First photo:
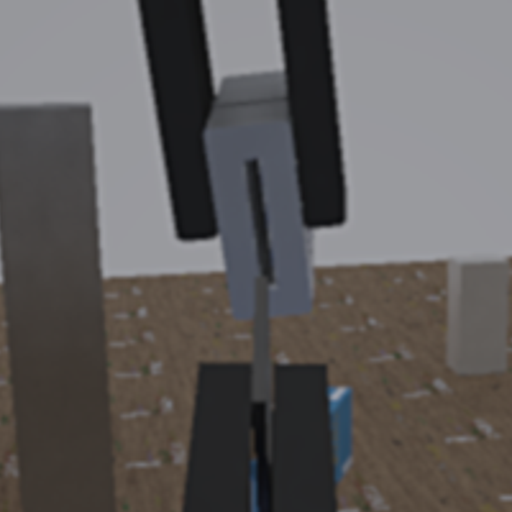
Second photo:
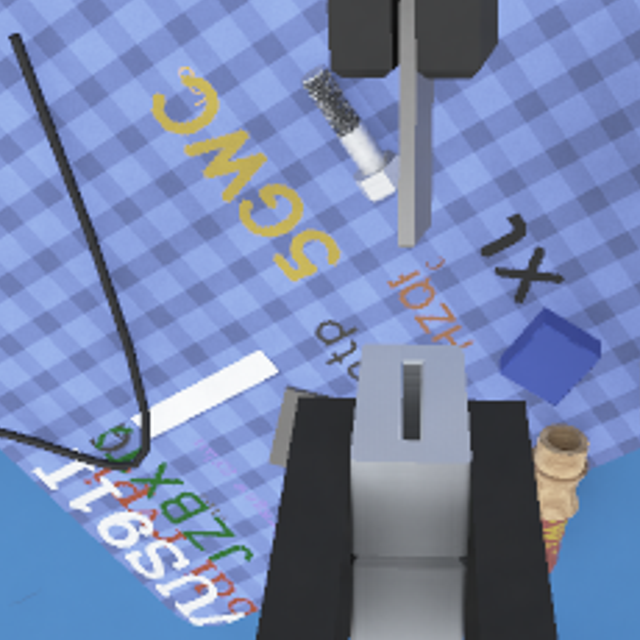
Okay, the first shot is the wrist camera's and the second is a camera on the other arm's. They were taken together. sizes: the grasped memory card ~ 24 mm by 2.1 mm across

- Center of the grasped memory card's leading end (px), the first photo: (263, 333)
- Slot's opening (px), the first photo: (260, 224)
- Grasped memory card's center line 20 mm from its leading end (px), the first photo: (262, 409)
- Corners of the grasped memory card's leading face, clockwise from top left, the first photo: (255, 275), (267, 275), (271, 386), (259, 387)
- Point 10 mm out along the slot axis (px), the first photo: (257, 245)
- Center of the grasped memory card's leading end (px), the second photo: (415, 236)
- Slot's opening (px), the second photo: (411, 397)
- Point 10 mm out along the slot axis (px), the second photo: (413, 330)
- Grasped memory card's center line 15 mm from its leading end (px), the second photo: (417, 127)
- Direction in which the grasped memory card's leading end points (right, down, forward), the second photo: [-0.01, 0.97, 0.24]
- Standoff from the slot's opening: 19 mm
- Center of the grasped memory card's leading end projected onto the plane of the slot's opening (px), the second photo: (413, 360)
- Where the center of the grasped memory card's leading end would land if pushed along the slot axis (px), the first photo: (268, 288)
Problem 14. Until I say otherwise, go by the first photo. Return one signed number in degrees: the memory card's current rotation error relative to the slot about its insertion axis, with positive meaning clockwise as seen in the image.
6
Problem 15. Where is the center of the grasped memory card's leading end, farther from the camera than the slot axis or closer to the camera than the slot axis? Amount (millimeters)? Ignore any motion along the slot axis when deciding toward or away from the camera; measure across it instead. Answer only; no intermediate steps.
12 mm farther
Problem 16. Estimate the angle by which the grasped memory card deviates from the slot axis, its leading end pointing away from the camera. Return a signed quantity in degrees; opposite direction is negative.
-11
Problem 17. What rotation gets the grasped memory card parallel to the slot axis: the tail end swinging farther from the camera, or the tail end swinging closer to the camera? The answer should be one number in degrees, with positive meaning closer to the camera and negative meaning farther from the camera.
11
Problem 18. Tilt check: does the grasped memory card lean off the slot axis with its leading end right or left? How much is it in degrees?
3° left
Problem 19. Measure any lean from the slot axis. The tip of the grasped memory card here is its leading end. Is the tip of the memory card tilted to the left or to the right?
The tip is tilted to the left.
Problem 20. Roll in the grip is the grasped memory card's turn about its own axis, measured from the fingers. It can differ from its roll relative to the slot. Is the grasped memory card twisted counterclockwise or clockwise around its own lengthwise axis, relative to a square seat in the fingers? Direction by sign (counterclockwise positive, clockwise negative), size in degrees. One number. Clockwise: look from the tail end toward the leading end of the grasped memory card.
3
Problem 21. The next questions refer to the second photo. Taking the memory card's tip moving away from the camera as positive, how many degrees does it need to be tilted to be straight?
11°
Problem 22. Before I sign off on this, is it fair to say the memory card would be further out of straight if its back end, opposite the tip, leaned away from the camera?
Yes
